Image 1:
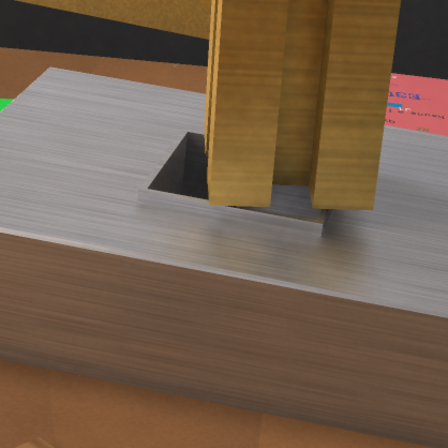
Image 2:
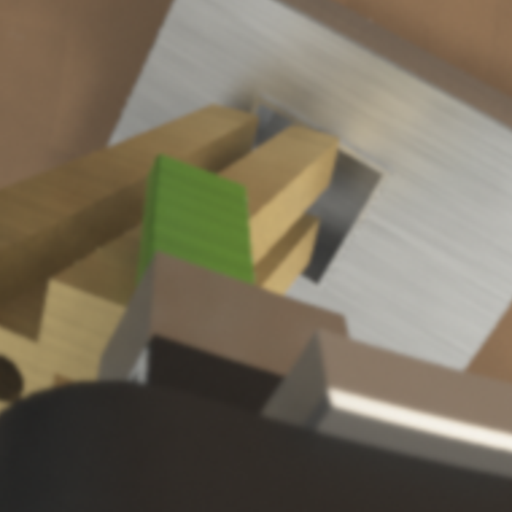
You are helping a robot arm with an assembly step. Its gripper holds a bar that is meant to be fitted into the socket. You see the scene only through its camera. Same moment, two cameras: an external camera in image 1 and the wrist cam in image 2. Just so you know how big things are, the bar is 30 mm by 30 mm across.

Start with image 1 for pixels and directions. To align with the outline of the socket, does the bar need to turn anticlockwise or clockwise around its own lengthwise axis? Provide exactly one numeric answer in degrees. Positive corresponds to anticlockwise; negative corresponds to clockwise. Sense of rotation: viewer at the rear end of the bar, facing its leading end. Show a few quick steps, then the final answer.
Across its leading end, its midline runs from (206, 165) to (362, 171)
Matched to the socket, that would run from (208, 156) to (362, 181)
So it's rolled about 15° anticlockwise
Answer: -15
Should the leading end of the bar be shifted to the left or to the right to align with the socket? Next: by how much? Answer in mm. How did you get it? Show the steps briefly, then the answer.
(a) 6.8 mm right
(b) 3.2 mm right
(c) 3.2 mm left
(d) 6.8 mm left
Leading end at (284, 168), socket at (248, 173)
Gap along the axis ≈ 2.4 mm
Pushed straight in, it lands at (283, 179)
Its miss has a component of 35.4 px to the right
Scale that way ≈ 5.22 px/mm
Offset = 35.4 / 5.22 = 6.8 mm
Answer: d
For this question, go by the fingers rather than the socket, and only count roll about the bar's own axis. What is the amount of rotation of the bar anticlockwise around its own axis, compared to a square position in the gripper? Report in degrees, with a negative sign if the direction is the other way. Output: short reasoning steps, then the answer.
Across its leading end, its midline runs from (206, 165) to (362, 171)
Square in the fingers, that would run from (208, 156) to (362, 181)
So it's rolled about 15° anticlockwise
Answer: 15
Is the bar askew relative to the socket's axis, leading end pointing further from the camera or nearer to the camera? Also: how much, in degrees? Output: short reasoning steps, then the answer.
Leading end at (284, 168)
30 mm back along its center line: (298, 21)
If it were straight, that would be at (305, 16)
The difference has a component of 4.9 px nearer to the camera
At about 1.55 px/mm, that's 4.9 / 1.55 = 3.2 mm
Its rear end leans asin(3.2 / 30) = 6° that way, so its leading end points further from the camera
Answer: Further, 6 degrees
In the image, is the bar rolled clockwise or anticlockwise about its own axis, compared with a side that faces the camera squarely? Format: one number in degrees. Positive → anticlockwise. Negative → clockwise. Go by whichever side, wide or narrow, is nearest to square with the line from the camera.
7
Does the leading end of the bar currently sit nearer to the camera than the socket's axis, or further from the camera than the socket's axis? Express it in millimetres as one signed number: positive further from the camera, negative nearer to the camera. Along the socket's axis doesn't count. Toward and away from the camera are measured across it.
-1.1
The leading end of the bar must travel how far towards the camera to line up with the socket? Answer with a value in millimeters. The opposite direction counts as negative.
-1.1
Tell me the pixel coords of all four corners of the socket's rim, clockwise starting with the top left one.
(187, 131), (341, 159), (317, 220), (147, 188)
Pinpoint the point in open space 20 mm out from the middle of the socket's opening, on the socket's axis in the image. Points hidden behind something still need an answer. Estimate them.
(260, 74)
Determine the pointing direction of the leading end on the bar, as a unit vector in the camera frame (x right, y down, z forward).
[-0.07, 0.85, 0.52]
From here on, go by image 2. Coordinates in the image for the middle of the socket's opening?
(289, 196)
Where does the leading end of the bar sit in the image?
(261, 183)
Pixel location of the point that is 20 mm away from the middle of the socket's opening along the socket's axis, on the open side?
(260, 225)
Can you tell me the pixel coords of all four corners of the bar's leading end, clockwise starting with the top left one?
(213, 103), (340, 137), (308, 262), (186, 224)
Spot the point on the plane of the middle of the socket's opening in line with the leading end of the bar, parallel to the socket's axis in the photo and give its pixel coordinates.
(264, 180)
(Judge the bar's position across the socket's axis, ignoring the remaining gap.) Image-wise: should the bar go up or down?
Down
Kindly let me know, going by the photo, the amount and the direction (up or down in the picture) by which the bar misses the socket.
Up, 3.1 mm
